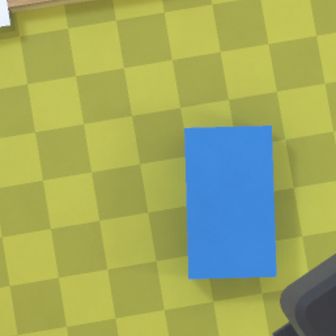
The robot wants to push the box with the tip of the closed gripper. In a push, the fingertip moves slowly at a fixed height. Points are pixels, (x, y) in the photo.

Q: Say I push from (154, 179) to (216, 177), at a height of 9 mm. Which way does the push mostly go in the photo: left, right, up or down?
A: right

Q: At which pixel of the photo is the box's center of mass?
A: (229, 203)

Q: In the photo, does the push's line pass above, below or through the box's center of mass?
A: Above it

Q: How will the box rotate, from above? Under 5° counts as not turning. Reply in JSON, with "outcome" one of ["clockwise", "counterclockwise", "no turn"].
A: {"outcome": "clockwise"}
